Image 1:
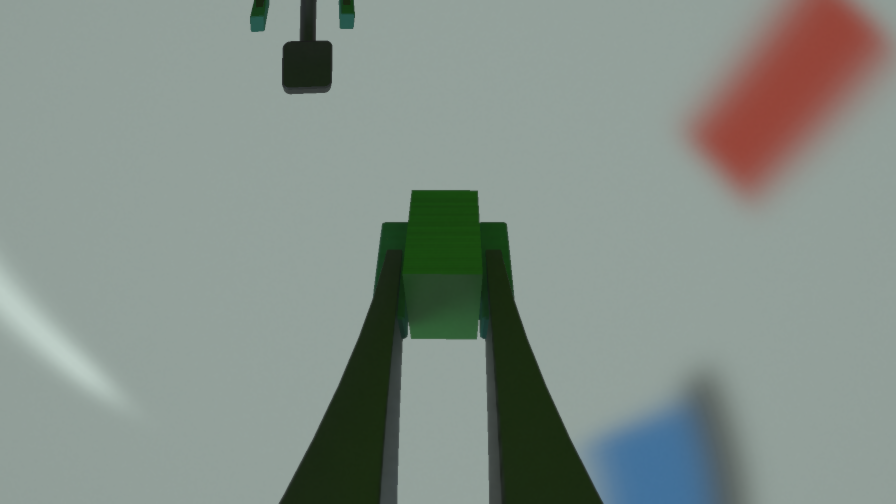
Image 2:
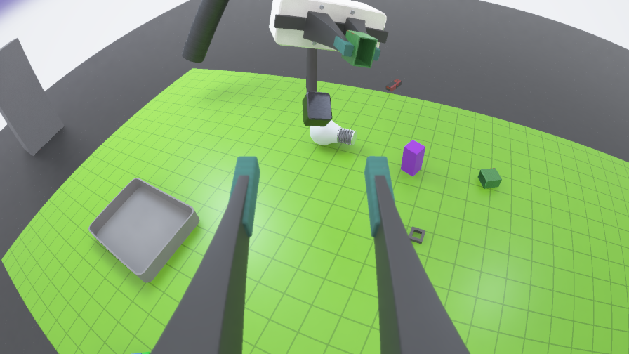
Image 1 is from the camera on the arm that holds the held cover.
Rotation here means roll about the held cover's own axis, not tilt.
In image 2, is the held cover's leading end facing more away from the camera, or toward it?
Toward
